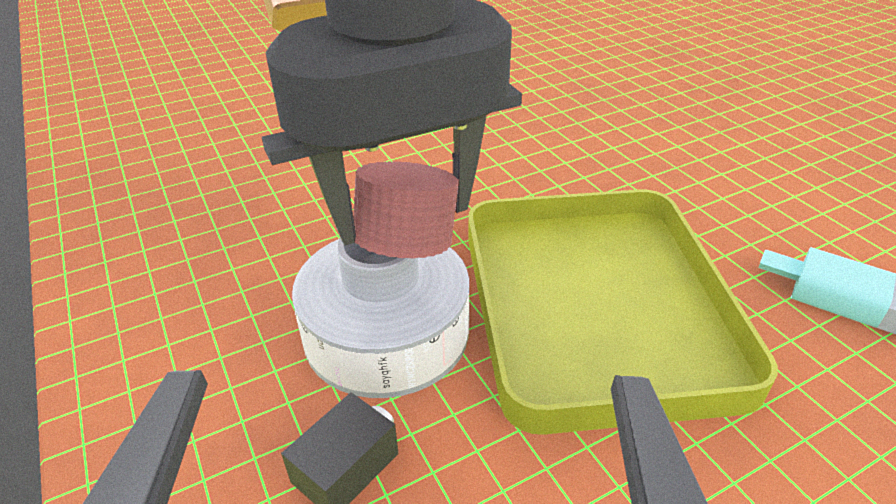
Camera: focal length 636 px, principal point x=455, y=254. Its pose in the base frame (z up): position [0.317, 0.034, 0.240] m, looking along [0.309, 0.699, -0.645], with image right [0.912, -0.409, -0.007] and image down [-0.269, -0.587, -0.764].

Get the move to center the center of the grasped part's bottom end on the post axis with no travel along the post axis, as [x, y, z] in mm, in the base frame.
[-7.2, 15.1, 0.0]
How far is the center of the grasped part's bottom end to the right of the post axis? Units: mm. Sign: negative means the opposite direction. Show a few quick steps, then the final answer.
Leading end at x=402, y=238, post at x=376, y=242
Gap along the axis ≈ 10.8 mm
Pushed straight on, it lands at x=403, y=257
Its miss has a component of 25.2 px to the right
Scale that way ≈ 2.26 px/mm
Offset = 25.2 / 2.26 = 11.2 mm
Answer: 11.2
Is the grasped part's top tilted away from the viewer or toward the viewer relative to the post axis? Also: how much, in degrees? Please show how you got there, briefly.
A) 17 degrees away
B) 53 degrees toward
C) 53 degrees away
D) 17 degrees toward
If it were straight, the grasped part would be seen about 51° from end-on
It's seen about 68° from end-on
Its top leans 68 - 51 = 17° away from the viewer, so its leading end points toward the viewer
Answer: A
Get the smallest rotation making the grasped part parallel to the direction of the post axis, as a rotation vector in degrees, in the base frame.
[13, -13, 0]
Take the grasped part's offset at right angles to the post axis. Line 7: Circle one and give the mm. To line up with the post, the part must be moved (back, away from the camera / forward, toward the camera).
Back, away from the camera, 12.4 mm
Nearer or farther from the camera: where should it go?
farther
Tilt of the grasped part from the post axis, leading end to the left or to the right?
Left
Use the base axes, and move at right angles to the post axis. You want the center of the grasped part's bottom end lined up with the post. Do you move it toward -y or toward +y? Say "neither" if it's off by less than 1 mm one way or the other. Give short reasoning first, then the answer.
Move to the right ≈ -11.2 mm, along [0.96, -0.28, 0.00]
Move away from the viewer ≈ 12.4 mm, along [0.28, 0.96, 0.00]
y: -11.2 × -0.28 + 12.4 × 0.96 = 15.0 mm
Answer: +y
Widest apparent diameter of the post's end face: 78 px
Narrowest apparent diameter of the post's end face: 48 px
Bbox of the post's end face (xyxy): [337, 219, 415, 267]
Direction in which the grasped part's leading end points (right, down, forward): [-0.11, 0.92, 0.38]
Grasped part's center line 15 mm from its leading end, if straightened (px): x=399, y=210
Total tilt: 19 degrees
